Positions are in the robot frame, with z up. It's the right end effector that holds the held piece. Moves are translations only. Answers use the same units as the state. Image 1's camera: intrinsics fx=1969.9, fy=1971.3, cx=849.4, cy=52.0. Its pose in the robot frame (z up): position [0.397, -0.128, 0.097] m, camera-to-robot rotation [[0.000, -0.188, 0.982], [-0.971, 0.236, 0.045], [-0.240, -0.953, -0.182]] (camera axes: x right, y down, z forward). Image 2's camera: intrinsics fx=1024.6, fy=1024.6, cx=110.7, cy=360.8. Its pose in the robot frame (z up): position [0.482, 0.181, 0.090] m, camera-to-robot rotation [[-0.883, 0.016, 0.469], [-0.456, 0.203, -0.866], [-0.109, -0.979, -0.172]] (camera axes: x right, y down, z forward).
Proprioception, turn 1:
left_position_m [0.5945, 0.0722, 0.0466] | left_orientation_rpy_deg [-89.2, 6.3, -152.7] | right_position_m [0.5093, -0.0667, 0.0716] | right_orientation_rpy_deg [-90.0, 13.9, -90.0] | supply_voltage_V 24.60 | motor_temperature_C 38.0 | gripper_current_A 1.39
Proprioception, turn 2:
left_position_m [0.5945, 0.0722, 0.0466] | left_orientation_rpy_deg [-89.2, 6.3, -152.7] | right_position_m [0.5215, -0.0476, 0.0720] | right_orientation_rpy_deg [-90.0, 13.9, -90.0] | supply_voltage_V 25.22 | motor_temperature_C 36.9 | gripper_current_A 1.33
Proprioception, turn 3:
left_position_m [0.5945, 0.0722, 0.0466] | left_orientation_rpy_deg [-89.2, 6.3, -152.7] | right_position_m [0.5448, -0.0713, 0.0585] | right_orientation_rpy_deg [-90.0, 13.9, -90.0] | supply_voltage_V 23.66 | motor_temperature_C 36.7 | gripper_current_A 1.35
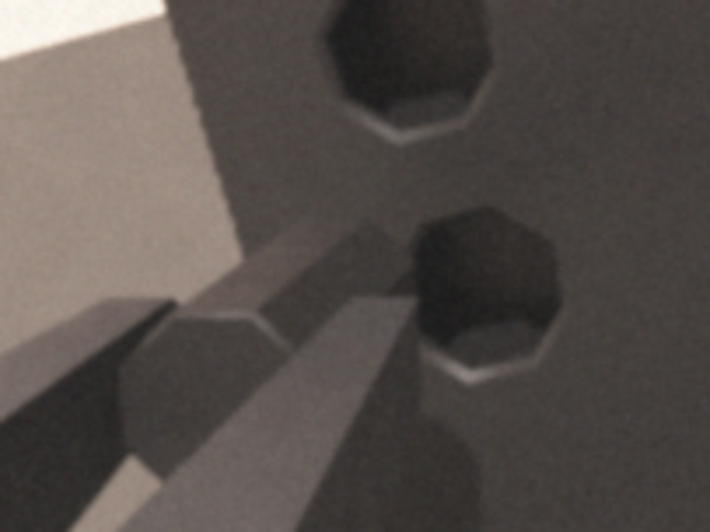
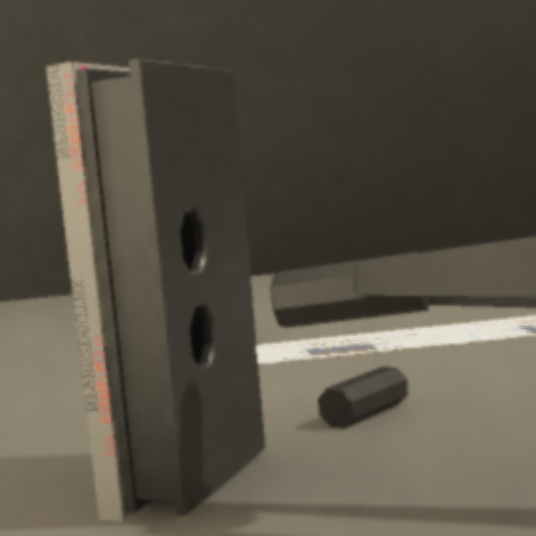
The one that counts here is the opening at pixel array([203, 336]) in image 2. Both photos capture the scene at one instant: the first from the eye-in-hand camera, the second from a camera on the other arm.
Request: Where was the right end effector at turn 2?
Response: [0.5215, -0.0476, 0.0720]
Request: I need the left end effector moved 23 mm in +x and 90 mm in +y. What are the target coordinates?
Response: [0.6175, 0.1622, 0.0466]
